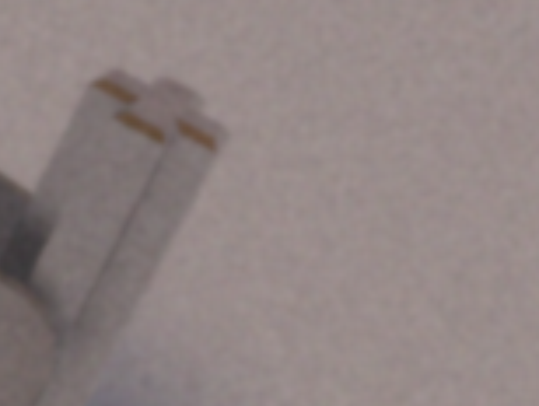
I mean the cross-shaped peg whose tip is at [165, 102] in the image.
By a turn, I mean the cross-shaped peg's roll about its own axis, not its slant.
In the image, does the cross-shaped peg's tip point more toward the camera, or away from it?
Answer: toward
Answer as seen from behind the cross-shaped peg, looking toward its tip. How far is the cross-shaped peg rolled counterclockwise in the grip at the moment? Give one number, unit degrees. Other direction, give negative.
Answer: 11
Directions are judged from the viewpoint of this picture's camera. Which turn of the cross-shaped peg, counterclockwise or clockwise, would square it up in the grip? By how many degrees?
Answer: 11° counterclockwise
